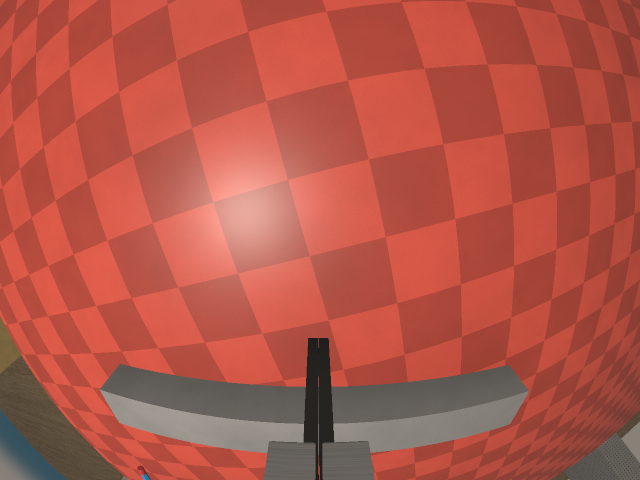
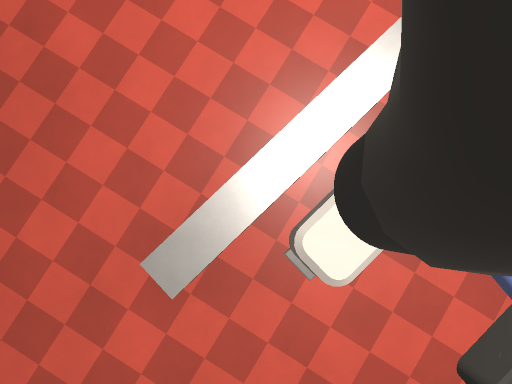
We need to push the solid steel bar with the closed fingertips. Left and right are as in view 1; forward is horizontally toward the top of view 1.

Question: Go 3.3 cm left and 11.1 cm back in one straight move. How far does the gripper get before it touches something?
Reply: About 2.7 cm
